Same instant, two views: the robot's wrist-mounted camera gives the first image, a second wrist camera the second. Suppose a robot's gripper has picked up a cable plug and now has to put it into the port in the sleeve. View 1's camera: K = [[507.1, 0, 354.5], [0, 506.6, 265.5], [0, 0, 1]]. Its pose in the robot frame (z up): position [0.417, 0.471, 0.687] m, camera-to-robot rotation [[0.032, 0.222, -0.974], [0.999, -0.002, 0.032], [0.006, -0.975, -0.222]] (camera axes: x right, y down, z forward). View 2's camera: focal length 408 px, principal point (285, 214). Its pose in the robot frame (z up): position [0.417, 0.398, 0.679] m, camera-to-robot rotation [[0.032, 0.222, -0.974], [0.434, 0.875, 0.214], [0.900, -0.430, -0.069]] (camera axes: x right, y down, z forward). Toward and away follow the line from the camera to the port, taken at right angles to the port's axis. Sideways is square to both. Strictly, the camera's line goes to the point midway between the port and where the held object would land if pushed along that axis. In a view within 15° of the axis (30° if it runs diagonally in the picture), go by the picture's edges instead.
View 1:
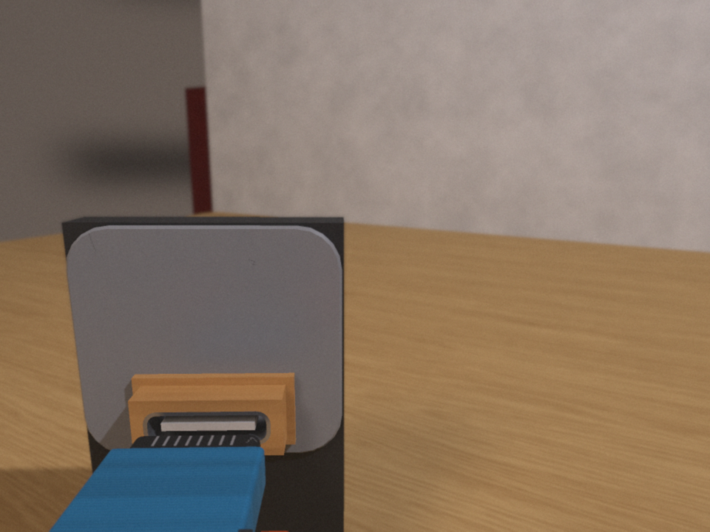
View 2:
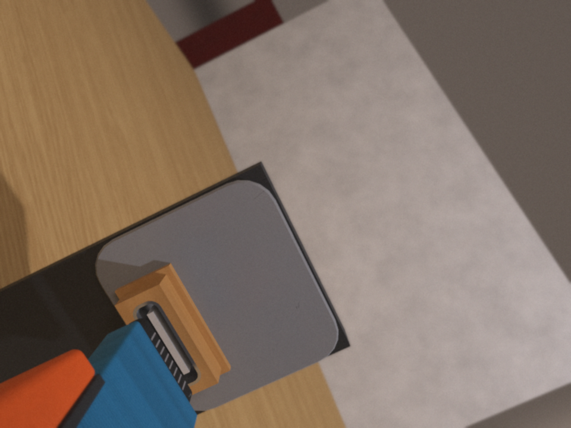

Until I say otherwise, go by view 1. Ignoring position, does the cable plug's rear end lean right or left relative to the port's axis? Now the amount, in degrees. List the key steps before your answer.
Tip at (198, 448)
20 mm back along its center line: (167, 513)
If it were straight, that would be at (167, 513)
The difference has a component of 0.0 px left
At about 5.8 px/mm, that's 0.0 / 5.8 = 0.0 mm
Its rear end leans asin(0.0 / 20) = 0° that way
Answer: 0°
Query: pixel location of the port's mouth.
(207, 428)
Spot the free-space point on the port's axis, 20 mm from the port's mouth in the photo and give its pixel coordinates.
(180, 485)
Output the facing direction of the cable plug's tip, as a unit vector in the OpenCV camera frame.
[-0.03, -0.22, 0.97]
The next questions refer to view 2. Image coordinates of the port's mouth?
(167, 345)
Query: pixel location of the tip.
(160, 361)
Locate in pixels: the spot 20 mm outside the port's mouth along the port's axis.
(146, 391)
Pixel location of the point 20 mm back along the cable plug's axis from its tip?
(136, 414)
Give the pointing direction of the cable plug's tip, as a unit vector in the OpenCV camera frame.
[-0.03, -0.22, 0.97]
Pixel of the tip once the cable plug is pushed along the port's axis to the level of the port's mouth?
(167, 345)
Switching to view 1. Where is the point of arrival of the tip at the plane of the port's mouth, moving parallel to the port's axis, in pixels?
(207, 428)
